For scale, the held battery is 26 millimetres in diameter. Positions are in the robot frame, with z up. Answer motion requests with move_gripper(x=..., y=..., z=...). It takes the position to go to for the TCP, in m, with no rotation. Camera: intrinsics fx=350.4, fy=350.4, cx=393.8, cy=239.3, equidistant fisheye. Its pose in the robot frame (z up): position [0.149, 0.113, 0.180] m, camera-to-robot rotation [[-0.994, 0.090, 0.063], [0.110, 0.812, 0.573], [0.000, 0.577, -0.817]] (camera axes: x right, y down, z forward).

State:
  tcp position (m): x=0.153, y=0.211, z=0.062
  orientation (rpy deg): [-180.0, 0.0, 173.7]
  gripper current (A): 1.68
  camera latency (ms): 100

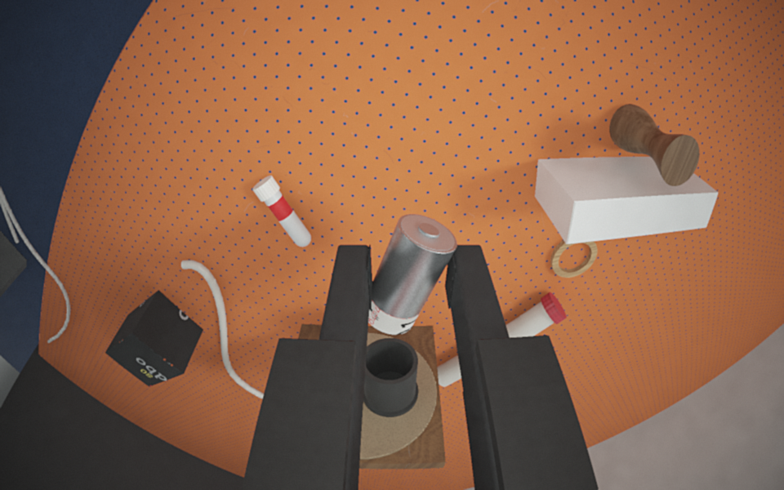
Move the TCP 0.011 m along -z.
move_gripper(x=0.153, y=0.211, z=0.051)

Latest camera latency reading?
100 ms

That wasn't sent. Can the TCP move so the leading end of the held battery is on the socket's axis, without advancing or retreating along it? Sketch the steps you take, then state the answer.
Now at x=0.153, y=0.211, z=0.062
Move by x=0.000, y=0.000, z=-0.003
x: 0.153 + 0.000 = 0.153
y: 0.211 + 0.000 = 0.211
z: 0.062 - 0.003 = 0.059
Answer: move_gripper(x=0.153, y=0.211, z=0.059)
